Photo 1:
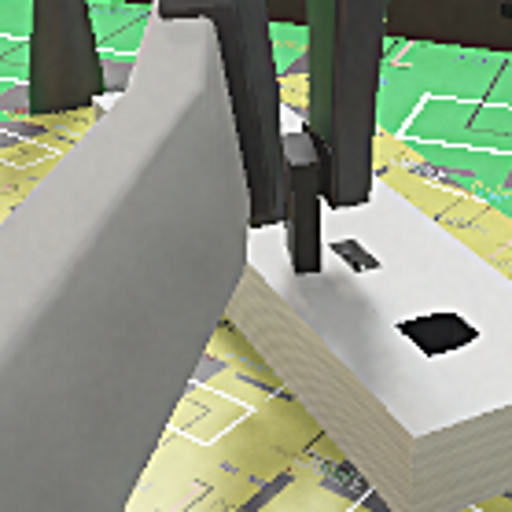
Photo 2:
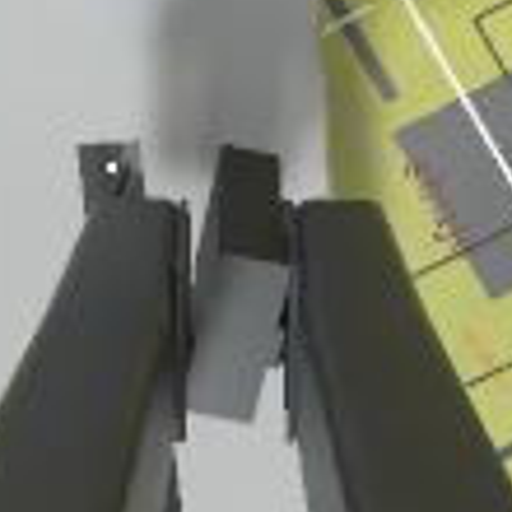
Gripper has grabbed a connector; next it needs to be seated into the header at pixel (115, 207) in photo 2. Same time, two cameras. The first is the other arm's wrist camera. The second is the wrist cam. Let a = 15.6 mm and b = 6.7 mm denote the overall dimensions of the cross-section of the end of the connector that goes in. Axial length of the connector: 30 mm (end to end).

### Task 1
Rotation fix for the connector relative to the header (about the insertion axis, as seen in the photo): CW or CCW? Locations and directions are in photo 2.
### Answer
CCW

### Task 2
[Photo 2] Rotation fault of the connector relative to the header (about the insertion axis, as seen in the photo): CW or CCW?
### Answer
CW

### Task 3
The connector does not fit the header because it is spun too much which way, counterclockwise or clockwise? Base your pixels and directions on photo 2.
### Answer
clockwise

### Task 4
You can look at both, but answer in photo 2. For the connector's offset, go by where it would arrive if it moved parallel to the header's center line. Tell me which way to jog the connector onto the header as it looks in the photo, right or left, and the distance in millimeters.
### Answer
Left, 13.7 millimeters

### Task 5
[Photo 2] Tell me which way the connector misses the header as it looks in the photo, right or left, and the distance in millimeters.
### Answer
Right, 13.7 millimeters

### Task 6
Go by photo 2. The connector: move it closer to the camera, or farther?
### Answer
Farther

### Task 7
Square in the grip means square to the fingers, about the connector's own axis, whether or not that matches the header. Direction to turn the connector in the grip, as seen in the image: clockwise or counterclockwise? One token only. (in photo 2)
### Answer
counterclockwise

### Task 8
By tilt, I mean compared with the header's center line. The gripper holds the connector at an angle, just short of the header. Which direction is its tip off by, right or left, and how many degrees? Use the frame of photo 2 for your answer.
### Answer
Left, 3 degrees

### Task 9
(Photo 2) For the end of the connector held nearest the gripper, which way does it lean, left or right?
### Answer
right

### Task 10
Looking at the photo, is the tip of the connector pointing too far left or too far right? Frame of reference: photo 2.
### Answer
It's pointing too far left.
